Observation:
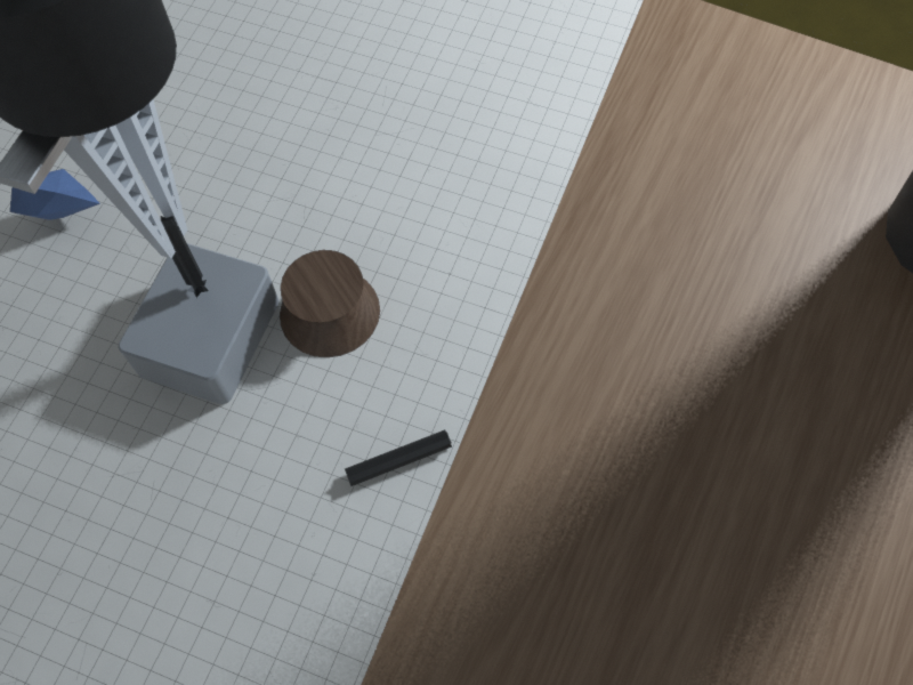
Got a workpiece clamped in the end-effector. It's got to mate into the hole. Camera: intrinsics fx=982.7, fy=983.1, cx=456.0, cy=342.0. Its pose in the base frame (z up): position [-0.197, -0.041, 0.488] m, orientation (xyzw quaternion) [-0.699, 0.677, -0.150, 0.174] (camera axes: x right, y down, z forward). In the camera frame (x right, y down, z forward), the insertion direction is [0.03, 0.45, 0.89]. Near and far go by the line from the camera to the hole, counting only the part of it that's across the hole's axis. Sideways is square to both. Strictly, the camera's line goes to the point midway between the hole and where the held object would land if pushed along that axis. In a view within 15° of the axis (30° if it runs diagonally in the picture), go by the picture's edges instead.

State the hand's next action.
It's lined up and straight, so push it straight in.
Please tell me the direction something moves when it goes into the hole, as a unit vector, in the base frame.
[0.00, 0.00, -1.00]
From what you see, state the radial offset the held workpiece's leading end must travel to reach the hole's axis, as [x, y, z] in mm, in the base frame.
[0.1, 0.4, 0.0]
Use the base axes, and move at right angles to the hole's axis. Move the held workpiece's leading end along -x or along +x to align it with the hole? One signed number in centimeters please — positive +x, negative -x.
+0.01
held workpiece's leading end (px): (196, 282)
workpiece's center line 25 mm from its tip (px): (182, 255)
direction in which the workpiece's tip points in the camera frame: [0.02, 0.45, 0.89]
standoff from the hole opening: 0.58 cm
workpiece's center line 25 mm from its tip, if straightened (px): (182, 256)
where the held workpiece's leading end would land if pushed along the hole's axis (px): (199, 288)
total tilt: 0.3°
